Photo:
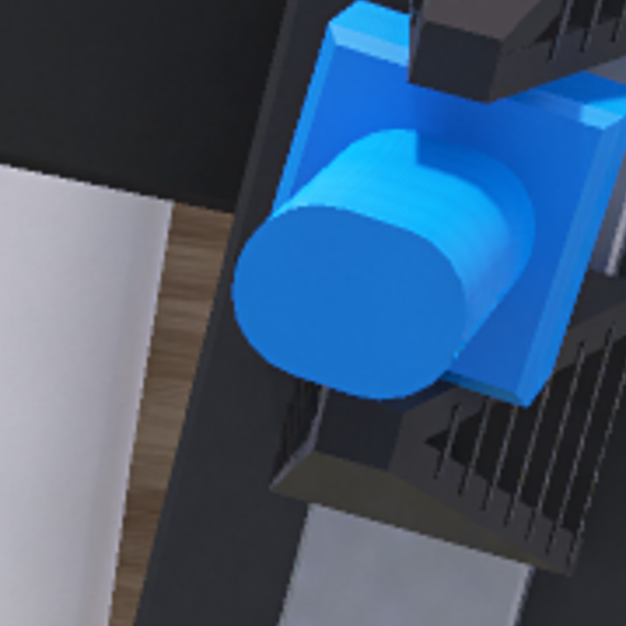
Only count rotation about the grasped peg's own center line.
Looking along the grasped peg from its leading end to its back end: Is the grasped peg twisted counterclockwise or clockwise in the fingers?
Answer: Clockwise
